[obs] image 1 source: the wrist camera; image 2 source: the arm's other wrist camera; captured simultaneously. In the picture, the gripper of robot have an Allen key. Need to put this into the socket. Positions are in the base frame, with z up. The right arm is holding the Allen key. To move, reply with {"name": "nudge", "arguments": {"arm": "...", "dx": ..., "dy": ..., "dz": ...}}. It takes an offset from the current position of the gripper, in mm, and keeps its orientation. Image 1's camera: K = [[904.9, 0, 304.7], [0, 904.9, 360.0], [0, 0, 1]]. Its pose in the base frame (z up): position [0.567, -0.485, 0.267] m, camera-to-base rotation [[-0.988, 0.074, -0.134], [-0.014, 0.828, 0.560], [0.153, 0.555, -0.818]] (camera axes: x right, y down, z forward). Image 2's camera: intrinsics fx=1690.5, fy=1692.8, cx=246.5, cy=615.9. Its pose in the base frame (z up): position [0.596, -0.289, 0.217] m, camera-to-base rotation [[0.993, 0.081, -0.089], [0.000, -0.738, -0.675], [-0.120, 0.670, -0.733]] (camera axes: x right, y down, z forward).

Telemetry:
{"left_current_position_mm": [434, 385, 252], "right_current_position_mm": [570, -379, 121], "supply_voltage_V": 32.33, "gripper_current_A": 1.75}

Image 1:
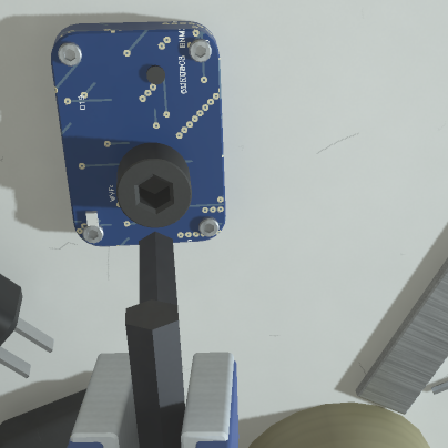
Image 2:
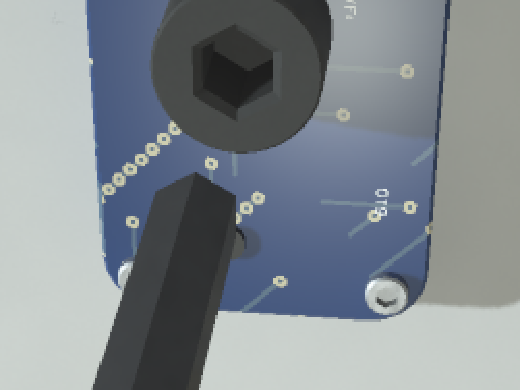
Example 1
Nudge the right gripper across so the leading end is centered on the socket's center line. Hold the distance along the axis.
{"name": "nudge", "arguments": {"arm": "right", "dx": 0, "dy": 0, "dz": 0}}
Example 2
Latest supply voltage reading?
32.33 V
